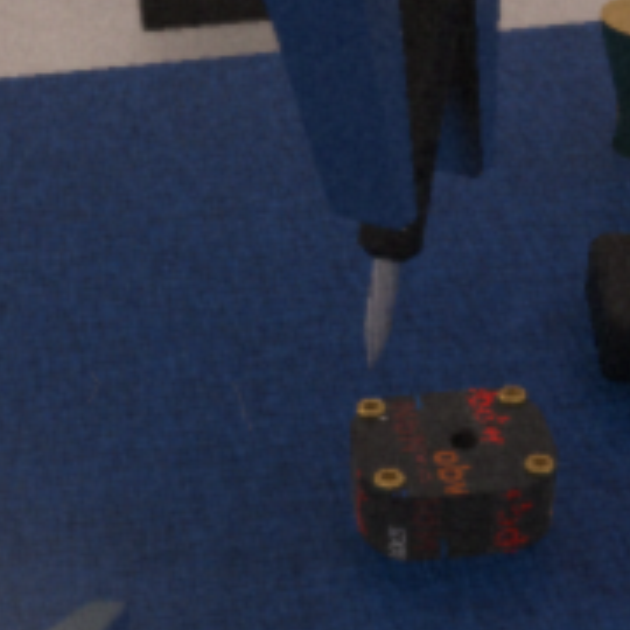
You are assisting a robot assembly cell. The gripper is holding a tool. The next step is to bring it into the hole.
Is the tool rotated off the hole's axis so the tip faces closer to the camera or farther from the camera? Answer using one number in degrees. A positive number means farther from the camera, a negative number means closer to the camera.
-16
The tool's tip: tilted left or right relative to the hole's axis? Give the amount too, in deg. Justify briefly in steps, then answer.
Tip at [371, 368]
50 mm back along its center line: [410, 103]
If it were straight, that would be at [370, 123]
The difference has a component of 37.3 px right
At about 5.71 px/mm, that's 37.3 / 5.71 = 6.5 mm
Its upper end leans asin(6.5 / 50) = 7° that way, so its tip points left
=> left, 7°
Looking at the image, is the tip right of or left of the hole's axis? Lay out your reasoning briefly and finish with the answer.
Tip at [371, 368], hole at [464, 437]
Gap along the axis ≈ 23.8 mm
Pushed straight in, it lands at [371, 464]
Its miss has a component of 91.9 px left
Scale that way ≈ 4.75 px/mm
Offset = 91.9 / 4.75 = 19.3 mm
=> left
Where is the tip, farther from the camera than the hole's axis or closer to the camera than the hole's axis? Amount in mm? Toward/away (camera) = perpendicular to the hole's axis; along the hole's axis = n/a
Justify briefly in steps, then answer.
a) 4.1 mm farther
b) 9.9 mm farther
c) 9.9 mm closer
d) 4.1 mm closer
Tip at [371, 368], hole at [464, 437]
Gap along the axis ≈ 23.8 mm
Pushed straight in, it lands at [371, 464]
Its miss has a component of 28.7 px closer to the camera
Scale that way ≈ 2.89 px/mm
Offset = 28.7 / 2.89 = 9.9 mm
=> c
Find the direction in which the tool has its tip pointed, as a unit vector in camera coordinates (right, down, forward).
[-0.13, 0.89, 0.44]
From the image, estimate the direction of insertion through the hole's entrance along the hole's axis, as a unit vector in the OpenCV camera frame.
[0.01, 0.74, 0.67]
